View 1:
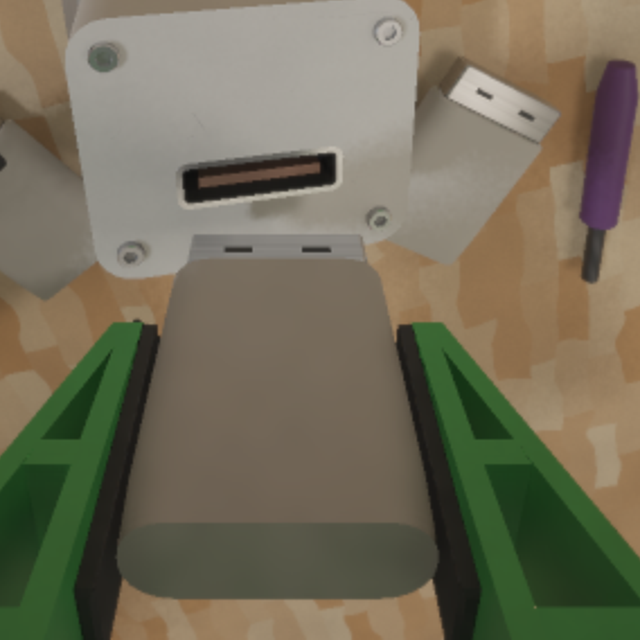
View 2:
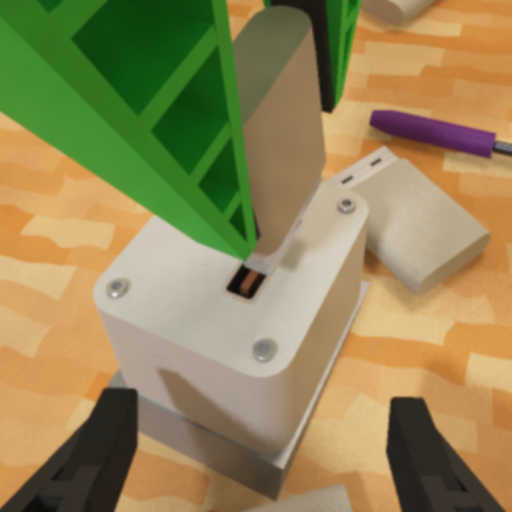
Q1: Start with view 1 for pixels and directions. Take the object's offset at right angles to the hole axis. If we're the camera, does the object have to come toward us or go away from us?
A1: toward us

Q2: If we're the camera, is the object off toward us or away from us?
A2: away from us

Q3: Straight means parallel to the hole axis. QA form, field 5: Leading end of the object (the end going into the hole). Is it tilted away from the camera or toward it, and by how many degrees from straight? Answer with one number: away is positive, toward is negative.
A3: 4°

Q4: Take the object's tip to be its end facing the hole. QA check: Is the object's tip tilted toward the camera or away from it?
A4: The tip is tilted 4° away from the camera.

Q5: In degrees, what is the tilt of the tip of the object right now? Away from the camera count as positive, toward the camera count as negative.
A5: +4°

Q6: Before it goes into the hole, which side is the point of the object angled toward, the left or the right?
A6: It's angled toward the right.

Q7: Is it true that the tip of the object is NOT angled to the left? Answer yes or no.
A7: yes

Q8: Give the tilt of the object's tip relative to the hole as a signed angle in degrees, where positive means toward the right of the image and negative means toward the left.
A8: +11°
